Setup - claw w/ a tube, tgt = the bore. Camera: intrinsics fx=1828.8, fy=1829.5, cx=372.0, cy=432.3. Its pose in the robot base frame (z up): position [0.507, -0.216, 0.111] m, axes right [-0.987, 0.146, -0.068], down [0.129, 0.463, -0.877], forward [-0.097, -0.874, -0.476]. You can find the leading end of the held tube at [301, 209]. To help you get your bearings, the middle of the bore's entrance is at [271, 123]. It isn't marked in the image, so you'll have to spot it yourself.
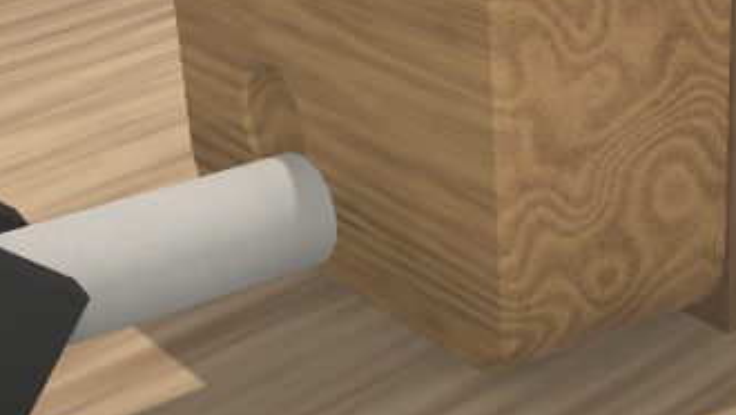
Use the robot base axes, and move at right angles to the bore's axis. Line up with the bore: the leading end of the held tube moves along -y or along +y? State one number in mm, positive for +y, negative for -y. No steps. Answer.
-29

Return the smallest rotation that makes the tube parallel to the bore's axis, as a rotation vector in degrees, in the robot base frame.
[-1, 2, -7]

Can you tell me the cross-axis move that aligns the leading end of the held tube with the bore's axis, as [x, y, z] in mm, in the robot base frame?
[12.2, -29.1, 0.7]

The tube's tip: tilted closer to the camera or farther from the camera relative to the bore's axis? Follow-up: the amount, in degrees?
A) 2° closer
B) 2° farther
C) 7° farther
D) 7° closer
C

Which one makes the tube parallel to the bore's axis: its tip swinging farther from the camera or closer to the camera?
closer

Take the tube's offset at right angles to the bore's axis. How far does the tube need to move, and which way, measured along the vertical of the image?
12 mm toward the top

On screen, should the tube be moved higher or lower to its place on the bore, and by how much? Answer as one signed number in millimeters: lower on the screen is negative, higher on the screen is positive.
+12 mm

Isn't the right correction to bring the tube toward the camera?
No

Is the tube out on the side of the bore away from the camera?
No
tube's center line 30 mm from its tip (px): [106, 268]
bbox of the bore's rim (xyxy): [243, 64, 301, 182]
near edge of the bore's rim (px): [296, 115]
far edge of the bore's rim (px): [248, 131]
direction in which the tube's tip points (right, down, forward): [0.79, -0.31, 0.53]

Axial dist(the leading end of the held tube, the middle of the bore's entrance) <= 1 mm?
no
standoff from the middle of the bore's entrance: 13 mm
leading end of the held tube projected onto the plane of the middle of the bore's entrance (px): [383, 186]
